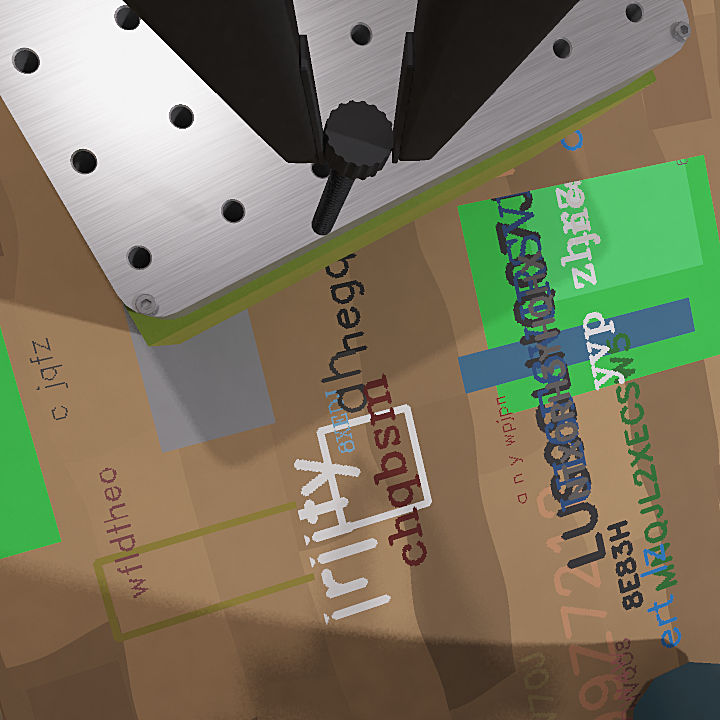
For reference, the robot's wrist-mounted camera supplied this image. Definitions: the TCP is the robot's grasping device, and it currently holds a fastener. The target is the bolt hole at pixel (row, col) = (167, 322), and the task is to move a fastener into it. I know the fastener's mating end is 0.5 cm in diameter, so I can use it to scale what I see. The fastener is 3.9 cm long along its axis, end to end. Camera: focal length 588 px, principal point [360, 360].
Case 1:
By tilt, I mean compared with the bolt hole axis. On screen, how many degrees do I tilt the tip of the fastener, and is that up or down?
12°, up

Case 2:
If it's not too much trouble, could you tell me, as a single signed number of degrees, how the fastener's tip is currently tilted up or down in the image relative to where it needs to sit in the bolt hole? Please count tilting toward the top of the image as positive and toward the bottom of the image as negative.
-12°

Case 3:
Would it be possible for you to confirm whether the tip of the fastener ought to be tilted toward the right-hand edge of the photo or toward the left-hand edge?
It ought to be tilted toward the right-hand edge.

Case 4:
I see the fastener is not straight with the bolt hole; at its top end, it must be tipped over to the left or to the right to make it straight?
It must be tipped to the left.

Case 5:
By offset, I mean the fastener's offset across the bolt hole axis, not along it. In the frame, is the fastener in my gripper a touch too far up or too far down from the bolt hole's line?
down

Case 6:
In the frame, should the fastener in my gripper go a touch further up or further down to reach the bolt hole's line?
up

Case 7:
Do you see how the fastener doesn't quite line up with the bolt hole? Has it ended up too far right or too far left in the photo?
It's ended up too far left.

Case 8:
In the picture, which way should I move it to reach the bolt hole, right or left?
right
